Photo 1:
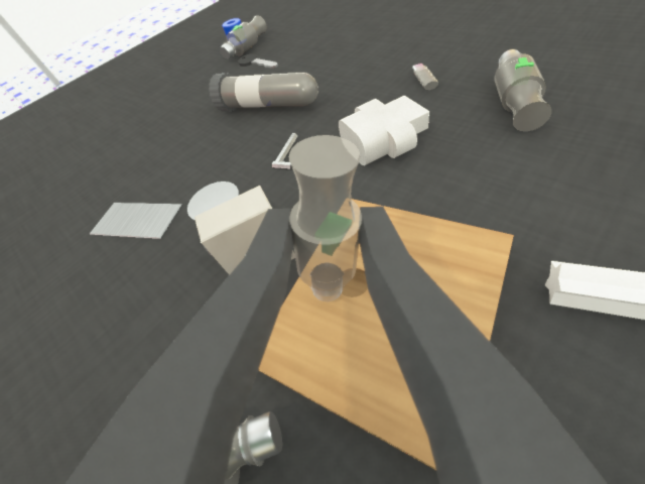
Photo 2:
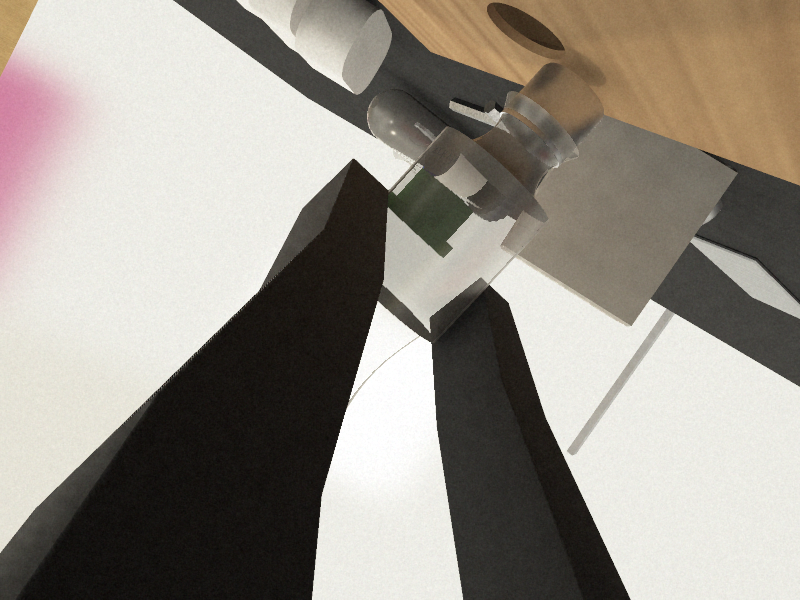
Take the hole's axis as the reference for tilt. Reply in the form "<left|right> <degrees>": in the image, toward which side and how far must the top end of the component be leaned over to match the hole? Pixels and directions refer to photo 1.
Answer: left 11
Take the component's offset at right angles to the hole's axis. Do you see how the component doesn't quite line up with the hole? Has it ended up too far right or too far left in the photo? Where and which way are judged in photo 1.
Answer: It's ended up too far left.
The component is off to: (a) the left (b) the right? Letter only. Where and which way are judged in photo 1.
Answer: a
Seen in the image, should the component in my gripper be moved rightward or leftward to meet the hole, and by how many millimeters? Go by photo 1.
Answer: Rightward, 11.1 mm
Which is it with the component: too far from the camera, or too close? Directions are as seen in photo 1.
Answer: Too close to the camera, 1.2 mm.
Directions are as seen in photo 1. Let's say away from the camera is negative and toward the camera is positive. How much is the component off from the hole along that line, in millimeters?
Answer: +1.2 mm
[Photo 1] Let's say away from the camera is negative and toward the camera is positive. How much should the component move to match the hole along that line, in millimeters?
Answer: -1.2 mm
